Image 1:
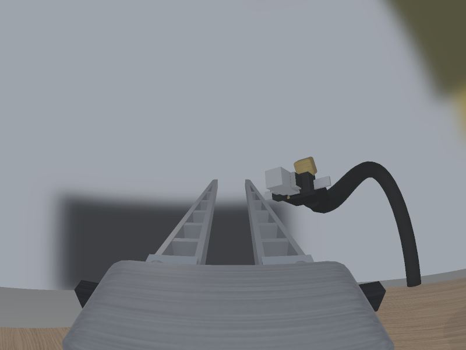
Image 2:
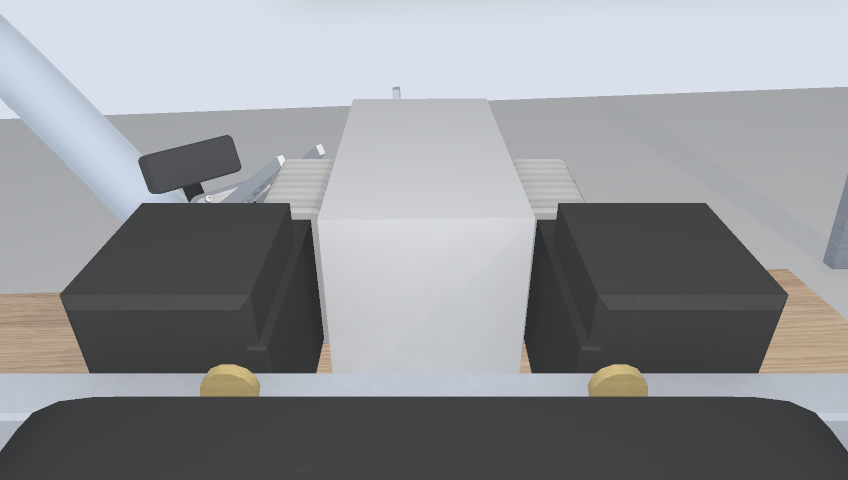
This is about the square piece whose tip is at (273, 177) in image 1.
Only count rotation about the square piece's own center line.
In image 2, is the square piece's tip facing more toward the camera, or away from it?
away
